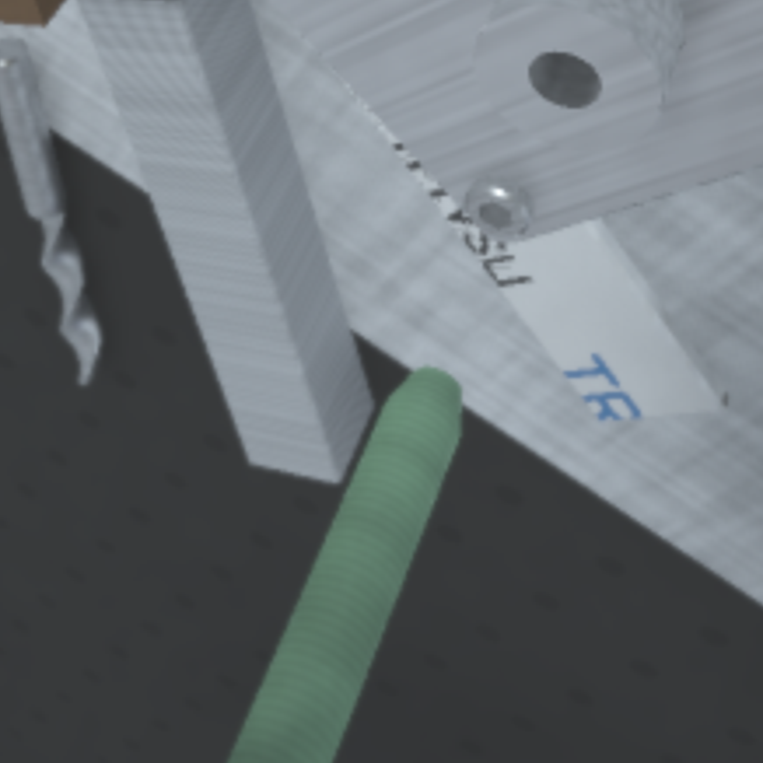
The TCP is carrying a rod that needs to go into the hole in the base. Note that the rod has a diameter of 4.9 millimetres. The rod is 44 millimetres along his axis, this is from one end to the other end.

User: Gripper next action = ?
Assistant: It's lined up and straight, so slide it straight in.
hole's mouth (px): (564, 80)
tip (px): (437, 384)
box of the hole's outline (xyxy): [528, 51, 601, 108]
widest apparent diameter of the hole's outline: 76 px
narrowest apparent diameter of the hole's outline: 53 px
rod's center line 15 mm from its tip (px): (353, 585)
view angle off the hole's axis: 44°
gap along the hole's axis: 0.0302 m
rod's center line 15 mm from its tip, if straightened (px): (353, 585)
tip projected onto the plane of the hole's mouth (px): (564, 79)
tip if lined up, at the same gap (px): (437, 385)
